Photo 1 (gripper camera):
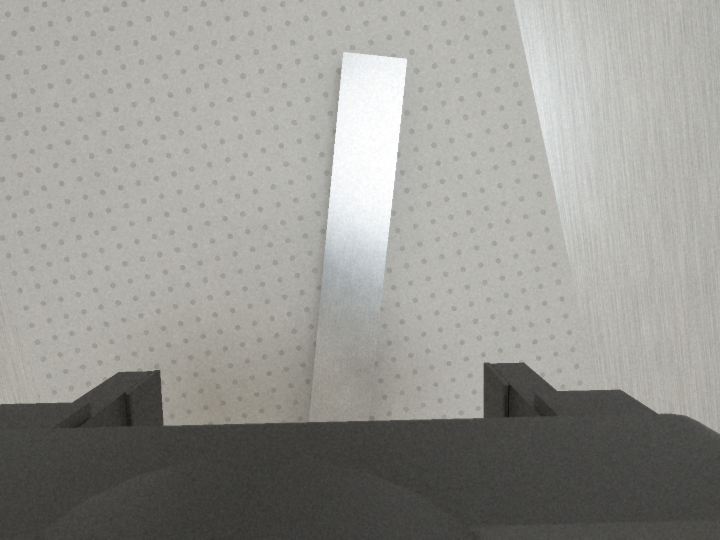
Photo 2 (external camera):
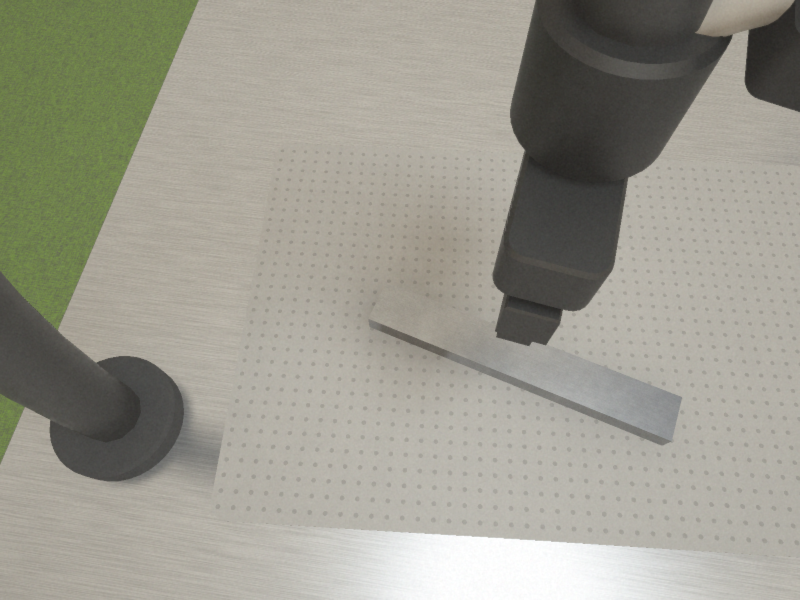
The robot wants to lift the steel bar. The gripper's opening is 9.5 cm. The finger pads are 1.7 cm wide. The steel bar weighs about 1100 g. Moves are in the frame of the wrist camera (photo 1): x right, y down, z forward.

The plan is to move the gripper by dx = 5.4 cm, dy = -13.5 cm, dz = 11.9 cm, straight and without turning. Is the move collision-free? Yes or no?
Yes

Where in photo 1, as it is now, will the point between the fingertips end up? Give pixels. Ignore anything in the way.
(440, 86)

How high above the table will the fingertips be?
2.6 cm

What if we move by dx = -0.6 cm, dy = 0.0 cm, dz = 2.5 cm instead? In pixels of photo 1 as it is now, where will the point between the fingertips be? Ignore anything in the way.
(311, 376)

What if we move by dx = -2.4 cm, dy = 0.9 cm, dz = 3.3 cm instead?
(263, 396)
